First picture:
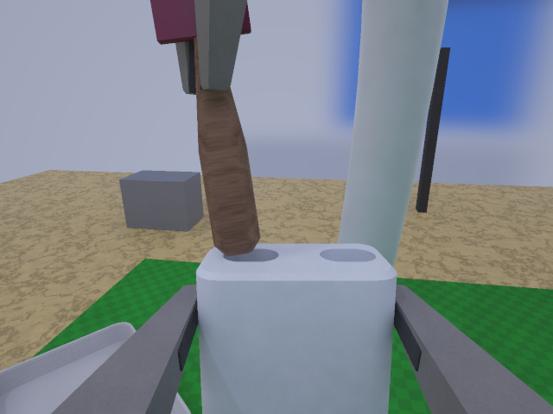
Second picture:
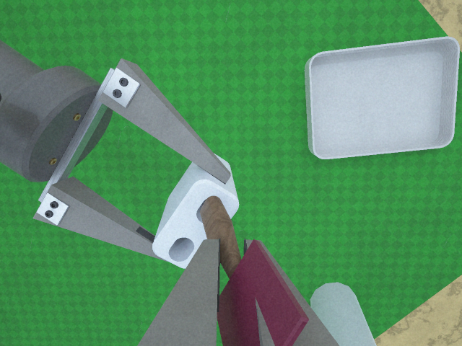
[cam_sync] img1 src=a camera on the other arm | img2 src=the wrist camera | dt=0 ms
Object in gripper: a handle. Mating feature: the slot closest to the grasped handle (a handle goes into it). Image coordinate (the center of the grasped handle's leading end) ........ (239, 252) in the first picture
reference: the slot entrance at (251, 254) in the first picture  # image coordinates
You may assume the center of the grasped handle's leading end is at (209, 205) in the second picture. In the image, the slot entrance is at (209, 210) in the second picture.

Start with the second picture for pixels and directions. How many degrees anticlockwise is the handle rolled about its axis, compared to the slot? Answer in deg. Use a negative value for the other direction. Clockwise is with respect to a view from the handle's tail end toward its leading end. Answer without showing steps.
4
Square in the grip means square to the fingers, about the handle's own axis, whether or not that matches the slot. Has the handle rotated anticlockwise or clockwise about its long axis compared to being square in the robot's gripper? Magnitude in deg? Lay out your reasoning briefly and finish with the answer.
Across its leading end, its midline runs from (206, 211) to (213, 198)
Square in the fingers, that would run from (209, 212) to (210, 198)
So it's rolled about 29° clockwise
=> clockwise, 29 degrees
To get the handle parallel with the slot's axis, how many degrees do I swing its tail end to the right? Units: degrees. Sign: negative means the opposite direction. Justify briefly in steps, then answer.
Leading end at (209, 205)
50 mm back along its center line: (225, 244)
If it were straight, that would be at (210, 253)
The difference has a component of 14.9 px to the right
At about 2.21 px/mm, that's 14.9 / 2.21 = 6.7 mm
Its tail end leans asin(6.7 / 50) = 8° that way, so its leading end points to the left
=> -8
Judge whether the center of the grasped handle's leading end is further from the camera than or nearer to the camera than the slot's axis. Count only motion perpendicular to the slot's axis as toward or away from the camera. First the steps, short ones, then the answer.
The second picture: leading end at (209, 205), slot at (209, 210)
The first picture: leading end at (239, 252), slot at (251, 254)
Let g be the gap along the axis, d the offset away from the second picture's camera, and s the offset to the right in the second picture
s ≈ 0.1 mm
In the second picture it looks -3.4 mm out along the axis: 0.45 g + 0.89 d = -3.4
In the first picture it looks 0.9 mm out along the axis: 0.95 g + 0.16 d + 0.29 s = 0.9
Solving: g = 1.7 mm, d = -4.7 mm
=> nearer
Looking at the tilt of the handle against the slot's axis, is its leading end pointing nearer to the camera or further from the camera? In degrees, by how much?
further, 5 degrees
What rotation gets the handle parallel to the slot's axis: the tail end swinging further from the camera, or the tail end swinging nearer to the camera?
further
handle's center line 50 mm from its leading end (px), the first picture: (215, 105)
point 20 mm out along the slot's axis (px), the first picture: (250, 199)
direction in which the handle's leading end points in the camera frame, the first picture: [0.14, 0.98, 0.10]
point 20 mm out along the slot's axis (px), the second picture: (209, 226)
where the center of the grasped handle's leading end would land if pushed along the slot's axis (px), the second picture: (209, 204)
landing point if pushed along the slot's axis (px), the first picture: (239, 257)
